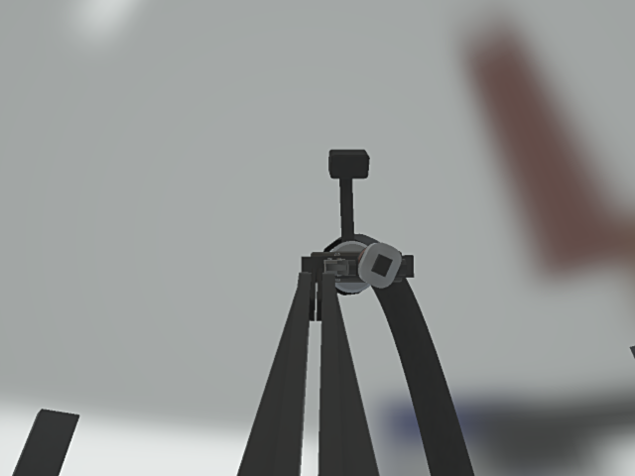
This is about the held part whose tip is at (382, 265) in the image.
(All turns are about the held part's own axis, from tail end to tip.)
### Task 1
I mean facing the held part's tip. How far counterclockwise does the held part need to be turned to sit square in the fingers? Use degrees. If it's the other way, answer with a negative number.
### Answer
+25

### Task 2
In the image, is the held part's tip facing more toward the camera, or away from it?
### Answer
Toward
